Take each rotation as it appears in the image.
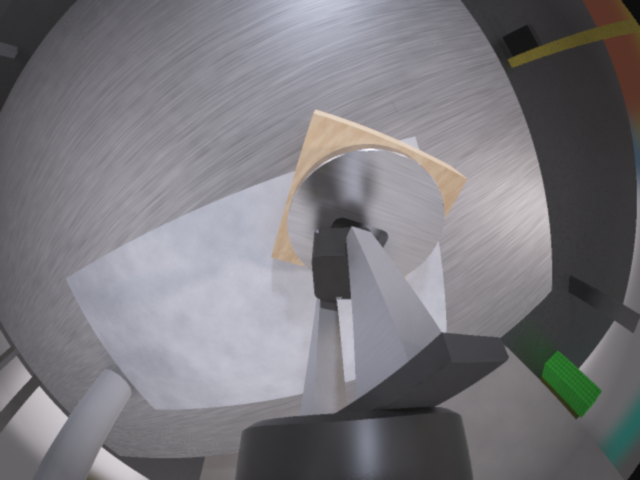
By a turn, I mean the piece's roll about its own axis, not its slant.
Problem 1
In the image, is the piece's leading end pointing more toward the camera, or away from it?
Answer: away
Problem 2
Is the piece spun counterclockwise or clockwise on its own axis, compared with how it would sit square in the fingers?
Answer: counterclockwise
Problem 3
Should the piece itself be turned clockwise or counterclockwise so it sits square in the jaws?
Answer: clockwise
